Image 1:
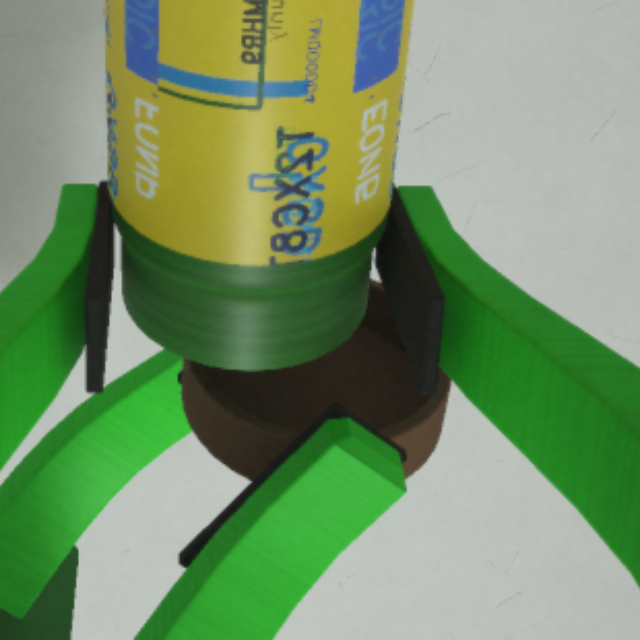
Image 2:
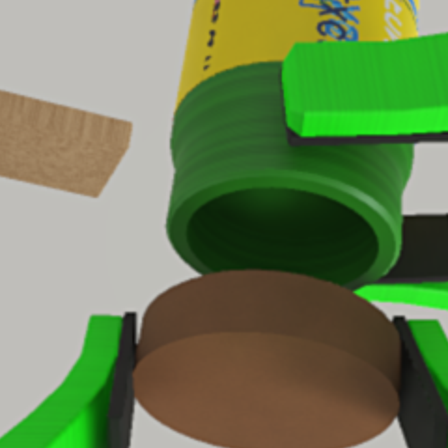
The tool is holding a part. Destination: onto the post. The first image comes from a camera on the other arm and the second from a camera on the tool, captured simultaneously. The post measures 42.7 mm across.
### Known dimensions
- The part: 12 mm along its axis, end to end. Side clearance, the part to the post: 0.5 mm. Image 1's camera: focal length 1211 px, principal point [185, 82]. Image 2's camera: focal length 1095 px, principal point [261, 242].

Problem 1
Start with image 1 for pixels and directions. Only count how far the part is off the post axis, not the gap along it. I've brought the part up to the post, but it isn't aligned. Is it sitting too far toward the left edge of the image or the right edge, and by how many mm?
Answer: The right edge, 13.6 mm

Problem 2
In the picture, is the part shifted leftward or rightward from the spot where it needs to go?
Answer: It's shifted rightward.

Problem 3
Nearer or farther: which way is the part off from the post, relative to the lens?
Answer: Farther

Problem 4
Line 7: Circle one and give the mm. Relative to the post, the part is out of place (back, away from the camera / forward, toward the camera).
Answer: Back, away from the camera, 1.7 mm

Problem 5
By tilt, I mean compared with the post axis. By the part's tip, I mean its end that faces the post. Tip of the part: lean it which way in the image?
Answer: Left

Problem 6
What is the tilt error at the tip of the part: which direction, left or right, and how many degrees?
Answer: Right, 2°
